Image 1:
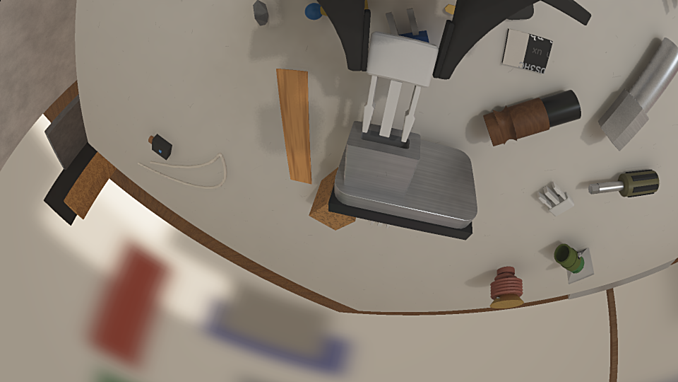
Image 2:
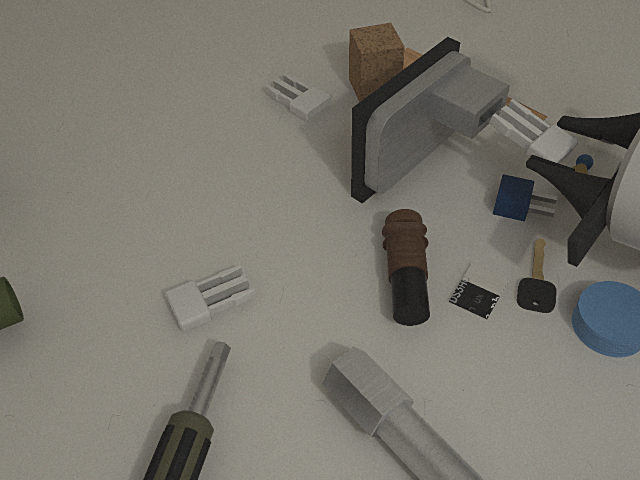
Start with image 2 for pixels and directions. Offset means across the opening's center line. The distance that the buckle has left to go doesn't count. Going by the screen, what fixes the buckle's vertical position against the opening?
Bring it lower
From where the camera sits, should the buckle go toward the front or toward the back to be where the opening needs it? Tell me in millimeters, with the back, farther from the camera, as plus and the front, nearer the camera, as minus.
+1 mm
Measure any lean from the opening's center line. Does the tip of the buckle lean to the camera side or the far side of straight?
It leans to the camera side, by 7°.
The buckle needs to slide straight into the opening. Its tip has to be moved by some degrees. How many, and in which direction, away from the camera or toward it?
7 degrees, away from the camera.
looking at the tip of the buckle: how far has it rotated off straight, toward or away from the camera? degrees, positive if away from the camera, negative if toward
-7°
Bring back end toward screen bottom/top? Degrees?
Toward screen top, 9°
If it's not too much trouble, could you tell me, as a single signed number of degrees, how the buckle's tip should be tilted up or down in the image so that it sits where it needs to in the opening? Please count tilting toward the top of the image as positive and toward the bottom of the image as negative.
-9°
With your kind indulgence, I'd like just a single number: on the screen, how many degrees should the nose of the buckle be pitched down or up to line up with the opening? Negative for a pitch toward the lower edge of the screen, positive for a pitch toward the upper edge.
-9°
